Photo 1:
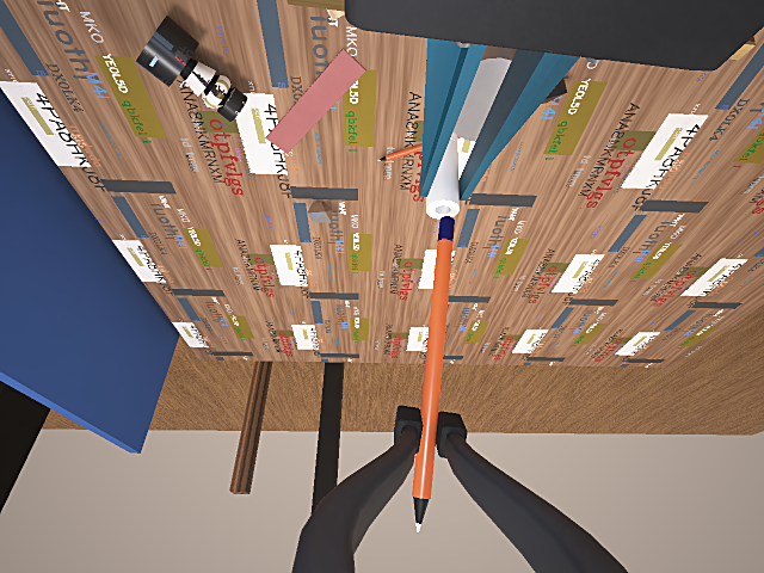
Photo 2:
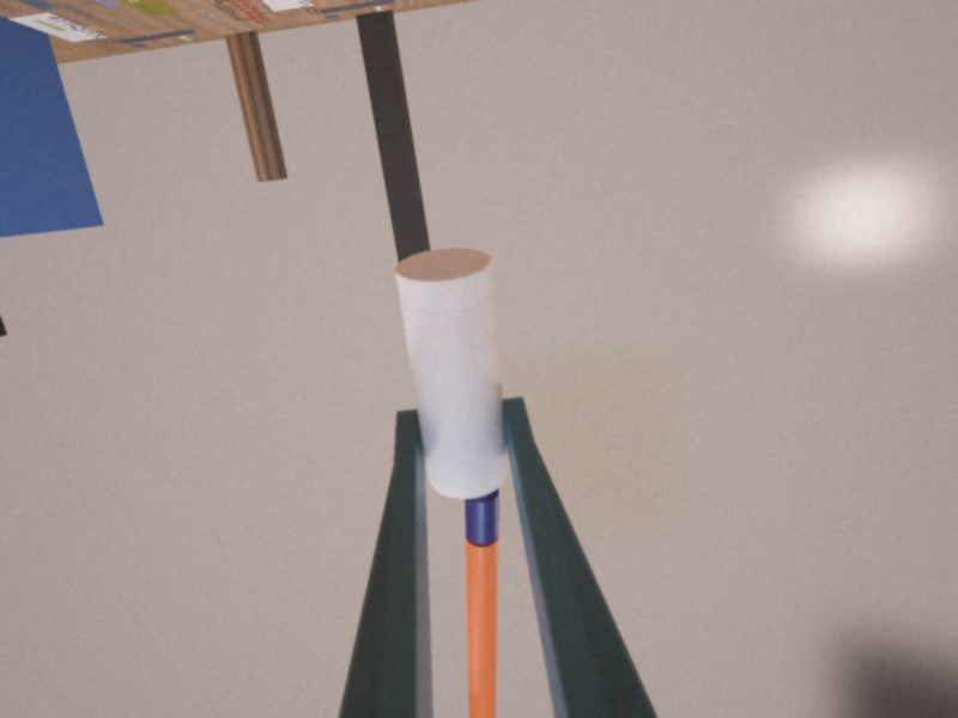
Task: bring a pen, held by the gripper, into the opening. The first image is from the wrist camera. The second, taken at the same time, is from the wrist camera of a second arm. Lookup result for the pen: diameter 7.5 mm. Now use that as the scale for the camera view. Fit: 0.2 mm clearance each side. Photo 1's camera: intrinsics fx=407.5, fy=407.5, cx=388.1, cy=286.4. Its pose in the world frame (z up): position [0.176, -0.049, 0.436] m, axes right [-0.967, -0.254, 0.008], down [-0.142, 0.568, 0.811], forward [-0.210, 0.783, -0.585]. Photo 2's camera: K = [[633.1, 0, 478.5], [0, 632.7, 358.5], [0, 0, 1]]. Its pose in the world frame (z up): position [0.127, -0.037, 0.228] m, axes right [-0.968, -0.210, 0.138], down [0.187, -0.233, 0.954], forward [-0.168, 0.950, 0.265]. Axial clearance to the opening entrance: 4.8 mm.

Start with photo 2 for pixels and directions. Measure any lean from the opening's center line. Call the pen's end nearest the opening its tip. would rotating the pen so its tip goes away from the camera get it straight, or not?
yes
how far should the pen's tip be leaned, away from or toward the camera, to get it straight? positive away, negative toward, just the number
+2°
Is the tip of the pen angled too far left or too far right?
Too far right
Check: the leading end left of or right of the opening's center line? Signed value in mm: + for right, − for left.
2.5
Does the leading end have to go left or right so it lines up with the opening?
left
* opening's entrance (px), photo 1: (442, 210)
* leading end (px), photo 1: (447, 218)
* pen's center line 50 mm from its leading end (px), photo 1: (438, 313)
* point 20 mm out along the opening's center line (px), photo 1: (442, 244)
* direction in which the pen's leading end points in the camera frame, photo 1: [0.13, -0.92, 0.36]
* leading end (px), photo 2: (481, 487)
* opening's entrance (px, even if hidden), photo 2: (468, 471)
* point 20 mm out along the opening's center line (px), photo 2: (477, 543)
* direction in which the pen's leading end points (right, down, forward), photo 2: [0.00, -0.87, -0.50]
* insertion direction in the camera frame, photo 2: [-0.09, -0.88, -0.47]
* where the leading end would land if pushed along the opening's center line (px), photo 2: (479, 469)
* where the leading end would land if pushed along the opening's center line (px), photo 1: (447, 210)
